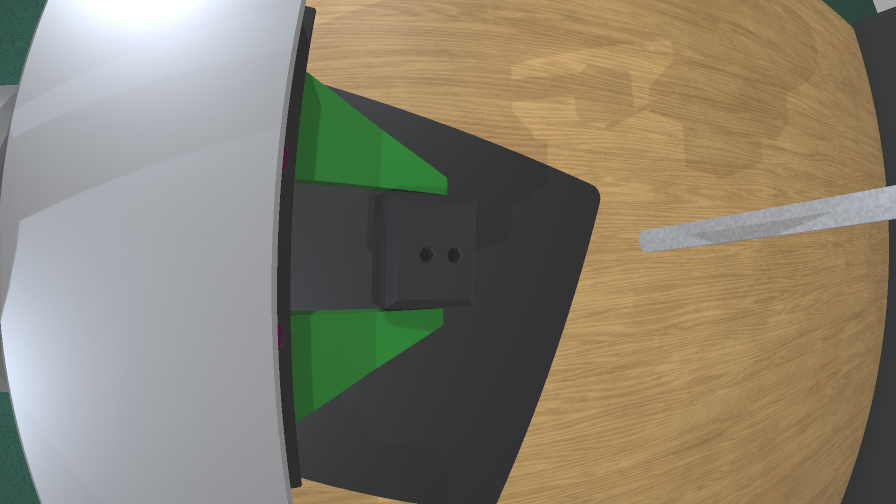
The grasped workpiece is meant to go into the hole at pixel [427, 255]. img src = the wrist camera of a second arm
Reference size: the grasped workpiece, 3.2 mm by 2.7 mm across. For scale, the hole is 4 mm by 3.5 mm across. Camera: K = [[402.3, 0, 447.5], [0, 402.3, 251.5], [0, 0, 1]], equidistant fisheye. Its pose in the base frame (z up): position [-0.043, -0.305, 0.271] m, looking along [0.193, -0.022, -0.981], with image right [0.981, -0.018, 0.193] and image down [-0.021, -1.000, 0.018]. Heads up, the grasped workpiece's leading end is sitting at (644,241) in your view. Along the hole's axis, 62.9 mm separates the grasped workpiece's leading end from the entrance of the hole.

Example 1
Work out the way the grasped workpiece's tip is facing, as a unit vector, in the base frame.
[-0.25, -0.11, -0.96]
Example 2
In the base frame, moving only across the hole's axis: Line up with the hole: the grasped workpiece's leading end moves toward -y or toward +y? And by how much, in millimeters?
2.8 mm -y
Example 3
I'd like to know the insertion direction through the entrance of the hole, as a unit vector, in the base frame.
[-0.25, 0.00, -0.97]
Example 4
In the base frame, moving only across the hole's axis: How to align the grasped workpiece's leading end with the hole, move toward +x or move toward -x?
-x
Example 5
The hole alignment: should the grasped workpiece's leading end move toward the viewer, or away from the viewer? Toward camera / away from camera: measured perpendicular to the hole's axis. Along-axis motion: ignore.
Toward
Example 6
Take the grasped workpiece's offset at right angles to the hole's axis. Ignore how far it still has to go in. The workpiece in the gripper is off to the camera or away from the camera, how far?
Away from the camera, 3.1 mm.
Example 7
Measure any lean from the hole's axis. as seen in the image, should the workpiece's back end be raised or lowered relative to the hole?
it should be lowered.
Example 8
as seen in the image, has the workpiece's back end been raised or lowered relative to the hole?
it's been raised.
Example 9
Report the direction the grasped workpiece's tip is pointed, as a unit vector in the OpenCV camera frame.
[-0.43, 0.09, 0.90]
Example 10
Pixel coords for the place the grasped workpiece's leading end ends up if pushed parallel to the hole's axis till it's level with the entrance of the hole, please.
(438,244)
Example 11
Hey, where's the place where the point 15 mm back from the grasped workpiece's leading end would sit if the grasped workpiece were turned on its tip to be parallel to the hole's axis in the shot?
(752,241)
